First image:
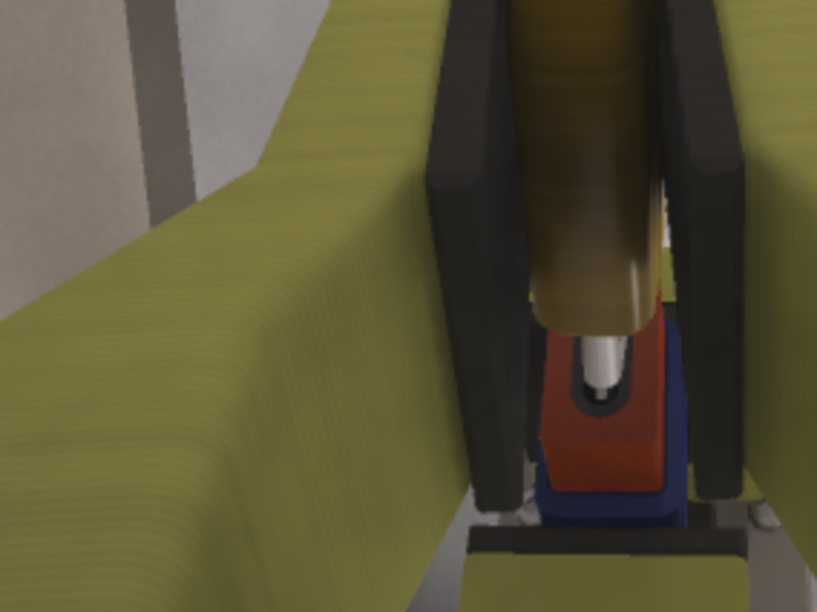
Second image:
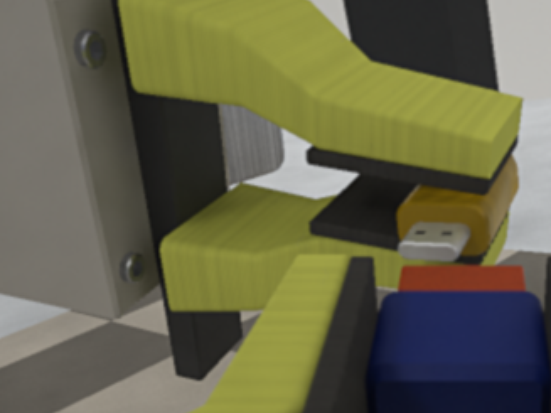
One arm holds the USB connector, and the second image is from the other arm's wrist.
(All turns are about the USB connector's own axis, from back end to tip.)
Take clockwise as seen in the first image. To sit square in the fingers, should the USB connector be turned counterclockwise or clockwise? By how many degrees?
Counterclockwise, 9 degrees
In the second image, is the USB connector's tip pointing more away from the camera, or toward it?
Toward
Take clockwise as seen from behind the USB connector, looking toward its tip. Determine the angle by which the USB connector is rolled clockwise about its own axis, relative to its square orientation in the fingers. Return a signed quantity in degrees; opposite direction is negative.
9
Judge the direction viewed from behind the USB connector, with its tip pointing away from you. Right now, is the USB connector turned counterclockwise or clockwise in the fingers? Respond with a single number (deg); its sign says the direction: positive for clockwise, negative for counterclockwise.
9
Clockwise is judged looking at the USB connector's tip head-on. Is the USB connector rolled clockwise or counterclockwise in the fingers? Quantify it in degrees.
Counterclockwise, 9 degrees
